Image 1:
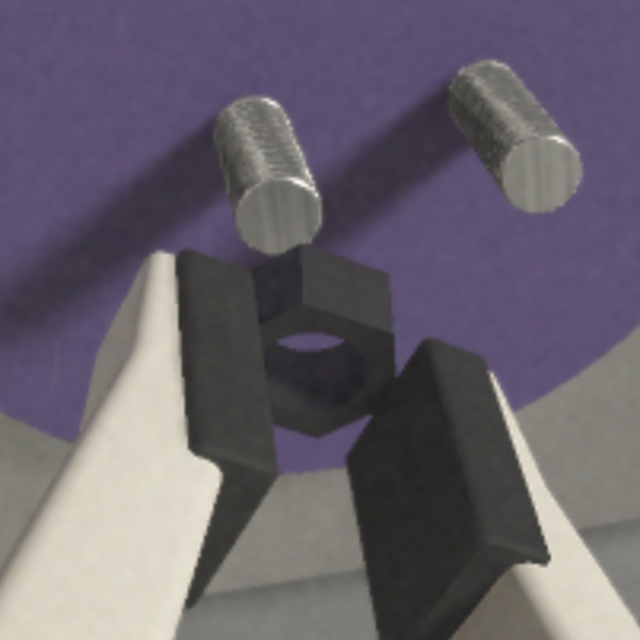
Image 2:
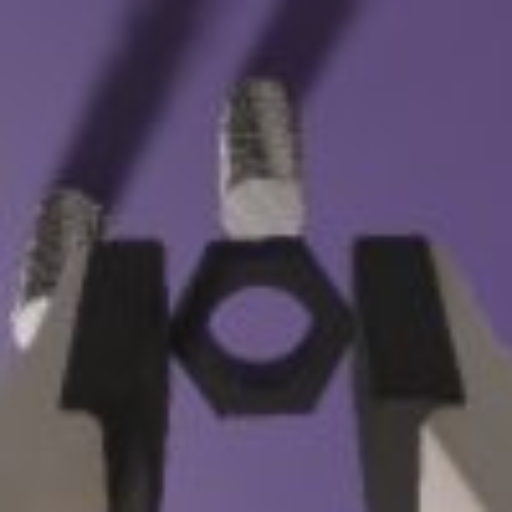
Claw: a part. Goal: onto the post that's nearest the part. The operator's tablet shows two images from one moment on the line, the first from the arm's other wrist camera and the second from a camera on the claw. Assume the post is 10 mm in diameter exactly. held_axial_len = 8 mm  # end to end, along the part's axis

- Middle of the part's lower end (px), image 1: [309, 311]
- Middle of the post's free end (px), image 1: [279, 217]
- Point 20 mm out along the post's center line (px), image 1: [306, 305]
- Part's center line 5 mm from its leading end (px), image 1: [310, 347]
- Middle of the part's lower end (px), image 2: [259, 311]
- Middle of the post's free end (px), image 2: [262, 213]
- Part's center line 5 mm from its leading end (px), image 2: [259, 327]
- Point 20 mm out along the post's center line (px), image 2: [264, 313]
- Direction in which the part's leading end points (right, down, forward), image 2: [0.02, -0.25, 0.97]
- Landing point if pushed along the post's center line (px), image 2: [257, 209]
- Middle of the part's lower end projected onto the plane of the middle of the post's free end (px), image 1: [282, 222]

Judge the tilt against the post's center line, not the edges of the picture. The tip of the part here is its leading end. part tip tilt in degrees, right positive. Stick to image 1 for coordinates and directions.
11.0

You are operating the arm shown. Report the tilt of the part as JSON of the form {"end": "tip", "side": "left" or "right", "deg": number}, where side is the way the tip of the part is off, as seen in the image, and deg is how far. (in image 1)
{"end": "tip", "side": "right", "deg": 11.0}

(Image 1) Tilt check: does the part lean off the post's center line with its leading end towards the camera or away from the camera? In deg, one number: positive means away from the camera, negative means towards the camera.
-12.0

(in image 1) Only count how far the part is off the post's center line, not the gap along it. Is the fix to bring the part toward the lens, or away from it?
Toward the lens, 0.7 mm.
